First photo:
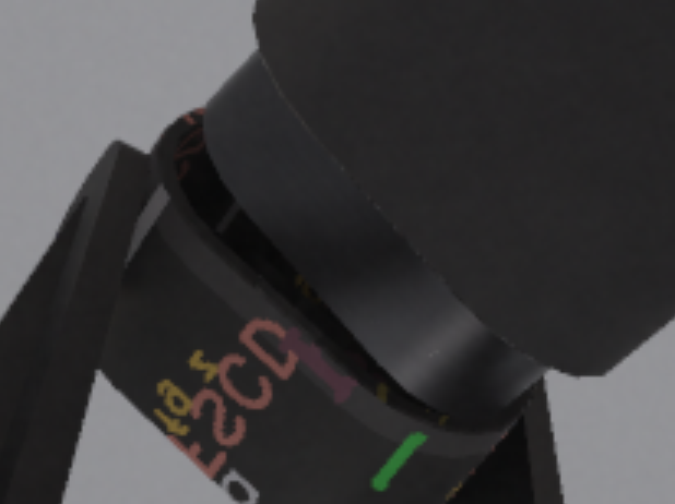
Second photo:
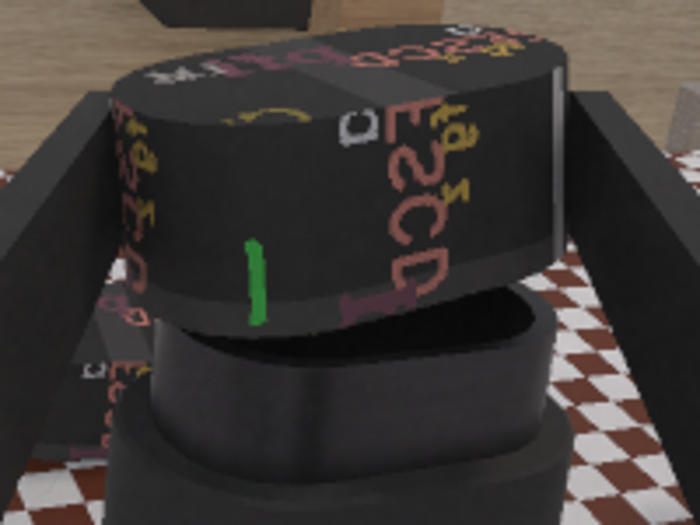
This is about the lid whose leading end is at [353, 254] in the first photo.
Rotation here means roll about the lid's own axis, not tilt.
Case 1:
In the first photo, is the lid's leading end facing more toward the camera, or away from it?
toward
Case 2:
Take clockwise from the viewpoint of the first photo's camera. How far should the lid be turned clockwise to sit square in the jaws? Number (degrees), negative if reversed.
-28.8
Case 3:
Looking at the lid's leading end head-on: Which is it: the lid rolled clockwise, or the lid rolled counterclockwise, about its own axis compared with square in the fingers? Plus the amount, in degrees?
28.8 degrees clockwise
